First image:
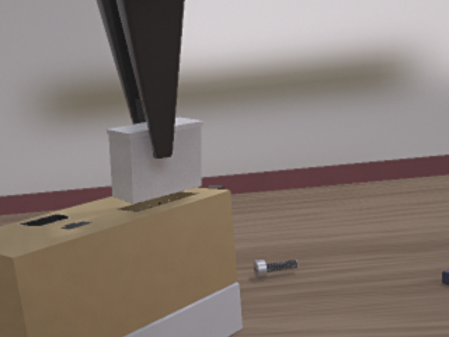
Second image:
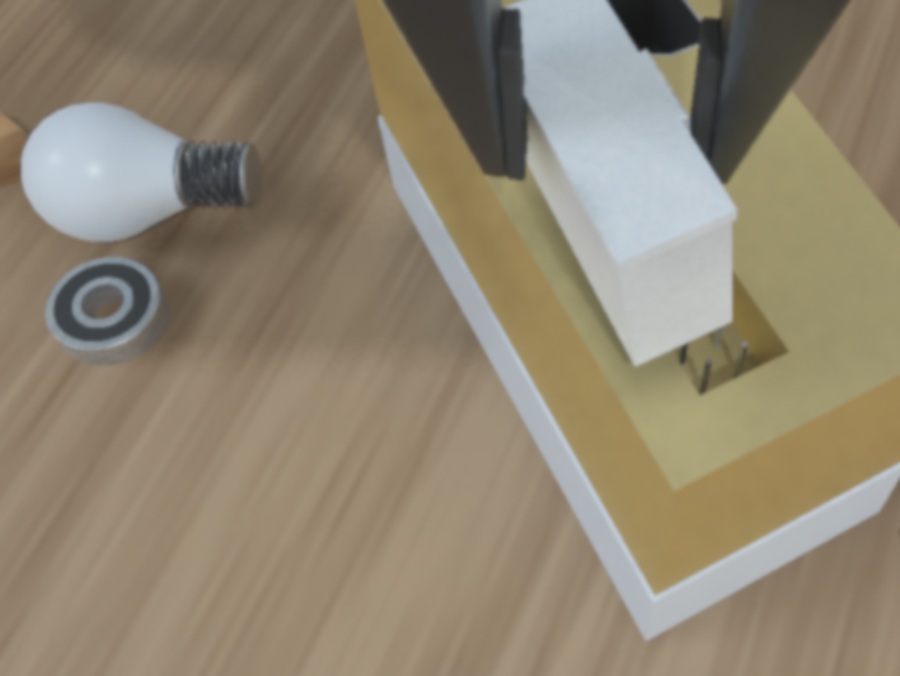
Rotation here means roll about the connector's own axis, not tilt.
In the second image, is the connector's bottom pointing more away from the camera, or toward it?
Away
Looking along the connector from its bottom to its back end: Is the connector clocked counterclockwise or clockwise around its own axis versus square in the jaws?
Clockwise
